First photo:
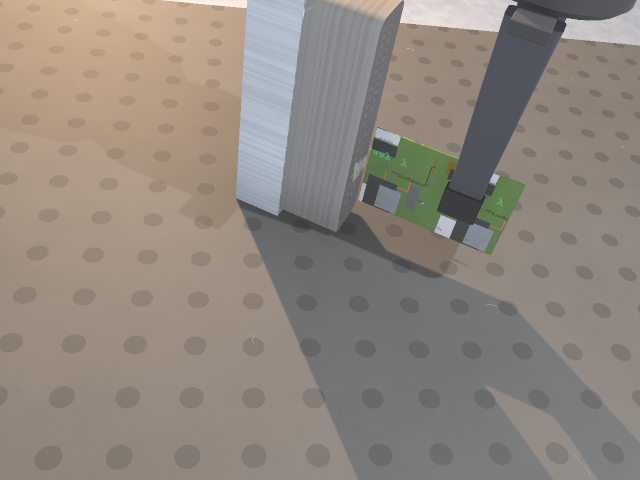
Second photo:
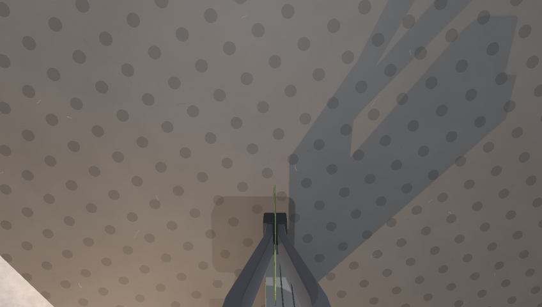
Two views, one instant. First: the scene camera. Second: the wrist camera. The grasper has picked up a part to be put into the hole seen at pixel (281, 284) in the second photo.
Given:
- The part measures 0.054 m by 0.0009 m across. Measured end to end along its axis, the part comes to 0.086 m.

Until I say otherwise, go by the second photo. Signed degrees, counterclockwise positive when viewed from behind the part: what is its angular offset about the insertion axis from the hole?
-2

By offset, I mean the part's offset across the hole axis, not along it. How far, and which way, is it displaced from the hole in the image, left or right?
5.7 mm left

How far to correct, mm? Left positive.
-5.7 mm

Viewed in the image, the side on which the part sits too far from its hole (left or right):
Left
